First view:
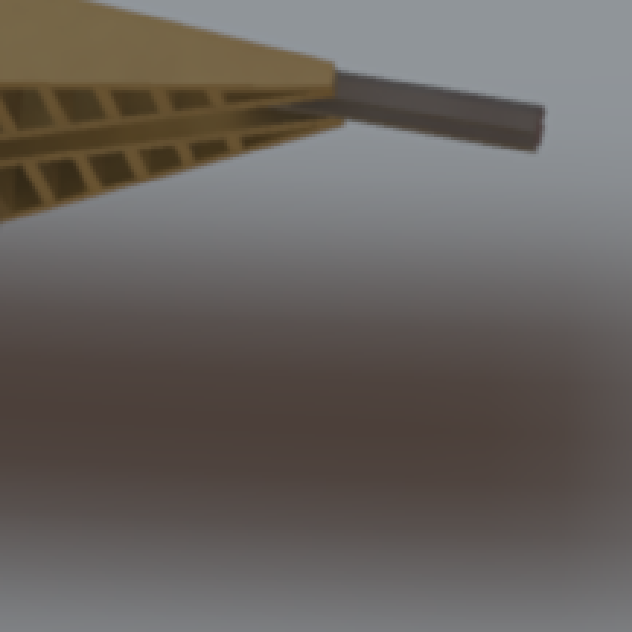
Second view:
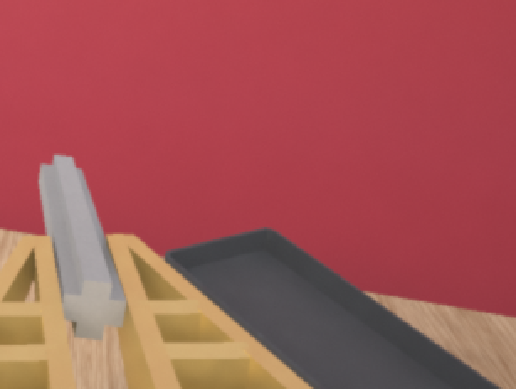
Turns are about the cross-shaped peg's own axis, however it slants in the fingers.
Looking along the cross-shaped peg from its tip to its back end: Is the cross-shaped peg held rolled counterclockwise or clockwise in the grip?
counterclockwise
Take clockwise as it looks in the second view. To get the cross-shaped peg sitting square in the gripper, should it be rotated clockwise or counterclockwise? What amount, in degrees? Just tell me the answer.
8° counterclockwise
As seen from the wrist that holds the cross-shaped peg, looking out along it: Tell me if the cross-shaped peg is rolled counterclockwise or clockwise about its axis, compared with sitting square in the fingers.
clockwise
